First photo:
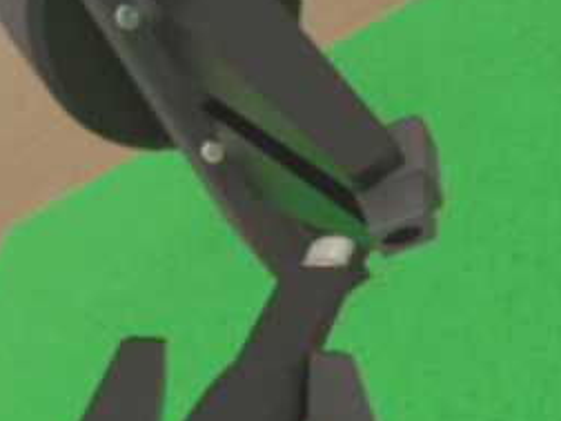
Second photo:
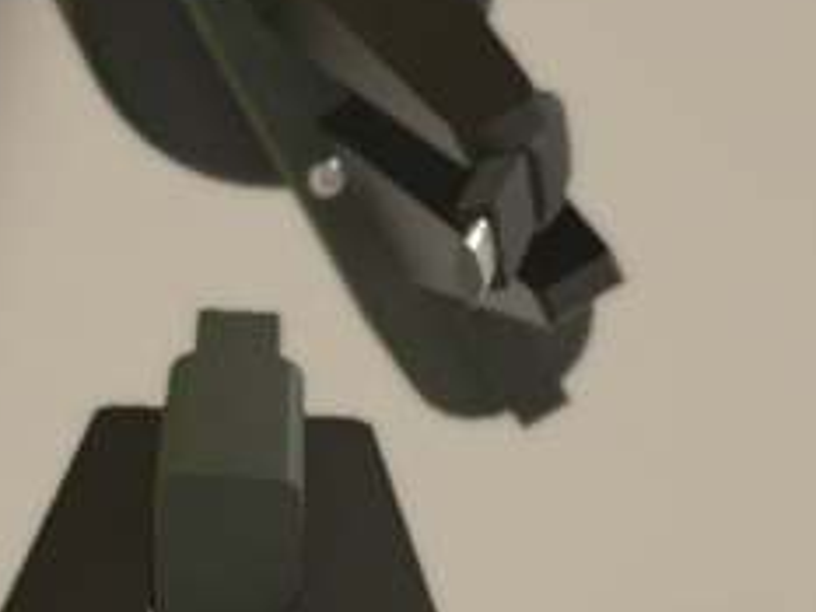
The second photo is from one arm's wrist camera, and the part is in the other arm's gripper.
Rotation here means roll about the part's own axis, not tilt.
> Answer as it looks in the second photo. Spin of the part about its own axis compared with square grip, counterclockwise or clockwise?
Clockwise

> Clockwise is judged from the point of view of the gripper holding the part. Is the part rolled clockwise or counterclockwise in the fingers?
Counterclockwise

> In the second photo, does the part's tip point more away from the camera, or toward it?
Toward

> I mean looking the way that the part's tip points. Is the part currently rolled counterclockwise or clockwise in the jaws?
Counterclockwise
